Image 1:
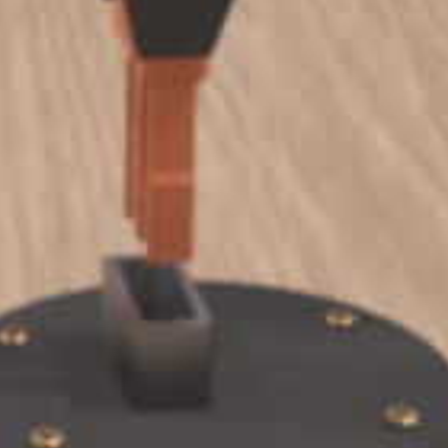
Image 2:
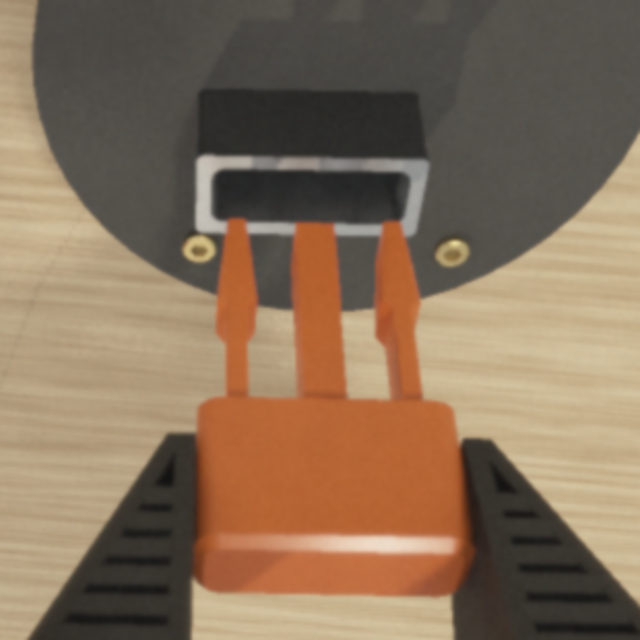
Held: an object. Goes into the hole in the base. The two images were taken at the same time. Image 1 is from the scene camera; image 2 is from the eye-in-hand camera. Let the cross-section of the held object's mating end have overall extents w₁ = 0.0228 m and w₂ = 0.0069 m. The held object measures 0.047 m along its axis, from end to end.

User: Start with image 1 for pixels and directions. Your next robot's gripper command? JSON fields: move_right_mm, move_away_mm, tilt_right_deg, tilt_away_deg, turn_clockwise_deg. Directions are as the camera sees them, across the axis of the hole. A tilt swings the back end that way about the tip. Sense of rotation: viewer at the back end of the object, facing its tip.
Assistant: {"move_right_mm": 0.0, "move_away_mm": 0.0, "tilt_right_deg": 0, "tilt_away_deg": 0, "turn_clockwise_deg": 0}

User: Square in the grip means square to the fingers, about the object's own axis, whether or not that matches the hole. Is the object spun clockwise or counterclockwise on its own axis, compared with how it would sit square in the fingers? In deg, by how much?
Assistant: 0°
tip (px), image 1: (157, 237)
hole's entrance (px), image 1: (156, 288)
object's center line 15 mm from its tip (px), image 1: (159, 141)
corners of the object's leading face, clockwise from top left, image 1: (123, 213), (167, 211), (193, 261), (147, 264)
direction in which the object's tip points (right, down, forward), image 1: [-0.01, 0.98, 0.20]
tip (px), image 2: (312, 242)
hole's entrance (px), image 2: (309, 197)
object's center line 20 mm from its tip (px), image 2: (319, 366)
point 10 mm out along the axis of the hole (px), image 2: (312, 252)
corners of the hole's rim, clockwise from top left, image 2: (211, 167), (413, 171), (403, 225), (210, 222)
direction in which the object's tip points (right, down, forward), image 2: [0.02, -0.80, 0.60]
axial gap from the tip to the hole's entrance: 8.2 mm
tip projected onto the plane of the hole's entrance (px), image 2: (309, 197)
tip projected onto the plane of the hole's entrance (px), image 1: (156, 288)
